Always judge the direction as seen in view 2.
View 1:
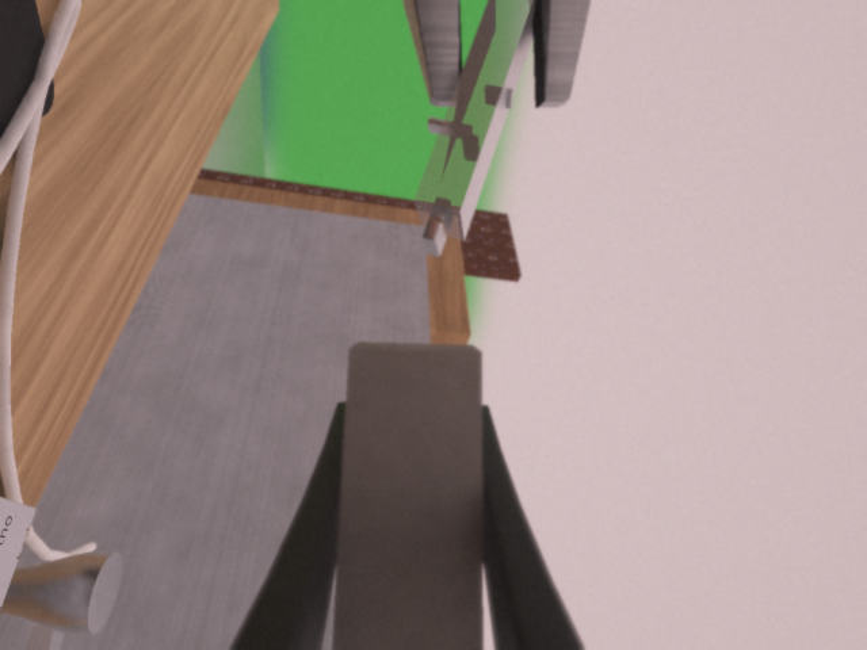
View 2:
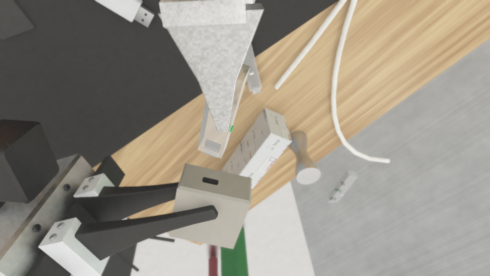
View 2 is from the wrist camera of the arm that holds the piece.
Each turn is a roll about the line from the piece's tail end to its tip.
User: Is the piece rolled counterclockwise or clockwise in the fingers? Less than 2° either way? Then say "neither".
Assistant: Clockwise
